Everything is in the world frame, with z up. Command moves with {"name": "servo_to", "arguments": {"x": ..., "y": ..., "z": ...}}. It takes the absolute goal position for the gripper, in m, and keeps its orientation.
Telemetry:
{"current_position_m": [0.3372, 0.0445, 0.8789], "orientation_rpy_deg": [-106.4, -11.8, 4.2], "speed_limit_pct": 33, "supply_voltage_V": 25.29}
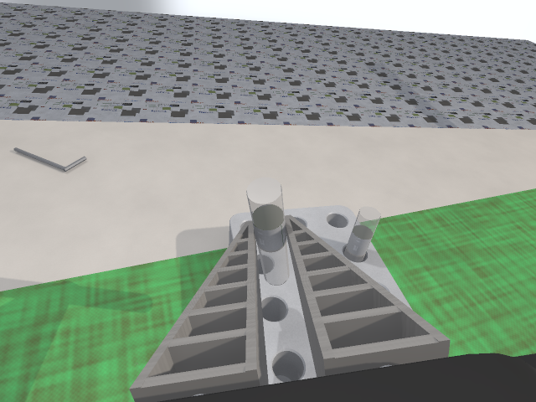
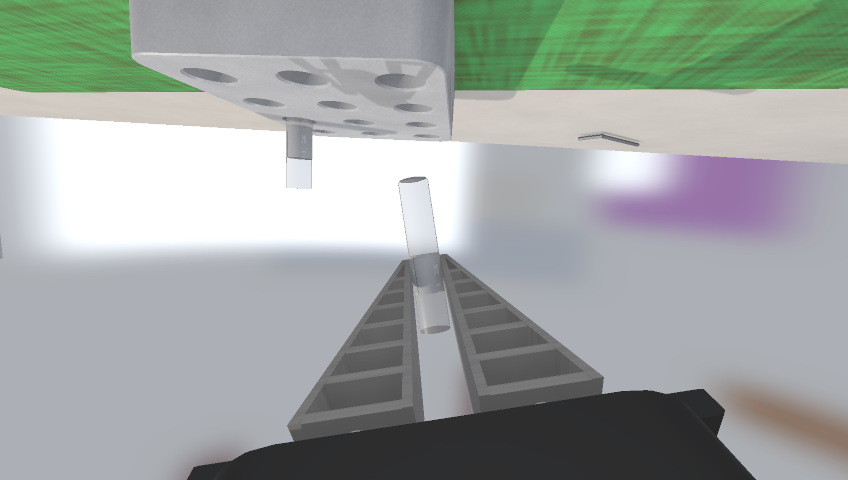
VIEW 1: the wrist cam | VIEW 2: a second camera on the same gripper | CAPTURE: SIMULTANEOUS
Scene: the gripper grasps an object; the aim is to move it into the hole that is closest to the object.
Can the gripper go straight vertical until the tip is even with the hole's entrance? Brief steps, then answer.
Now at [0.3372, 0.0445, 0.8789]
Move by [0.0000, 0.0000, -0.0288]
x: 0.3372 + 0.0000 = 0.3372
y: 0.0445 + 0.0000 = 0.0445
z: 0.8789 - 0.0288 = 0.8501
So: {"name": "servo_to", "arguments": {"x": 0.3372, "y": 0.0445, "z": 0.8501}}
